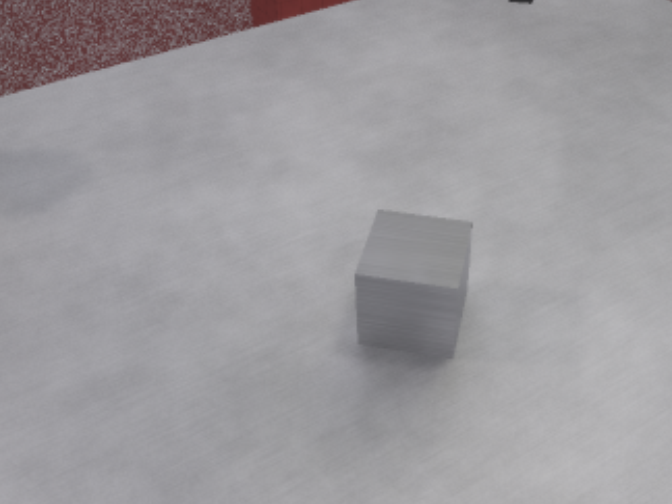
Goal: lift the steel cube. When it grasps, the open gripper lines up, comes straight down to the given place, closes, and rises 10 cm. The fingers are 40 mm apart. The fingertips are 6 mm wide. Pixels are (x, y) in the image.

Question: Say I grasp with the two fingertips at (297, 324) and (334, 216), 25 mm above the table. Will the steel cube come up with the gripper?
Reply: No.
